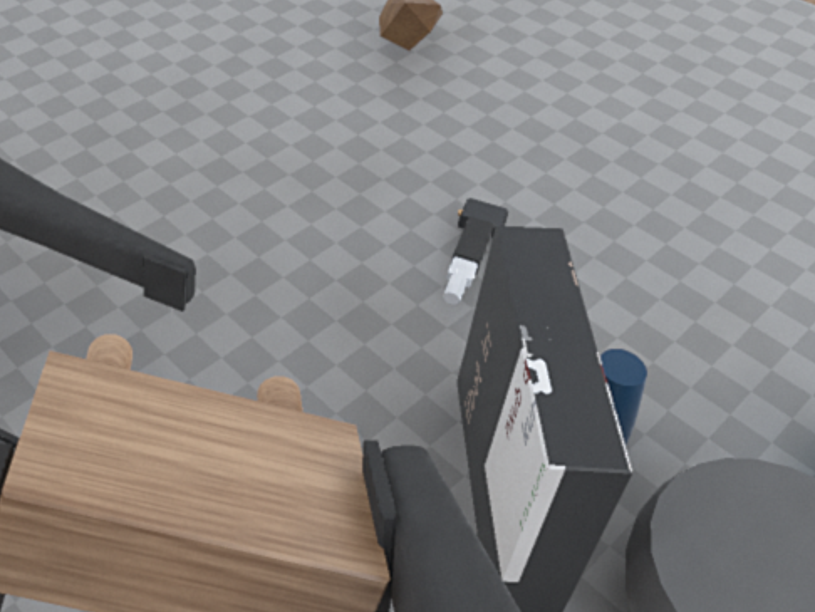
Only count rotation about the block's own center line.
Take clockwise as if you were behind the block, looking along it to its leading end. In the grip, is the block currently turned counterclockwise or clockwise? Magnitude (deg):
clockwise, 16°
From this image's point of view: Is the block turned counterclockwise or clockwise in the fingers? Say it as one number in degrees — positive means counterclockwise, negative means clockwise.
-16
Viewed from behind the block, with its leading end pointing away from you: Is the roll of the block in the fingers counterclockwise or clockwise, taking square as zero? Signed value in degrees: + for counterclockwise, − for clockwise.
-16
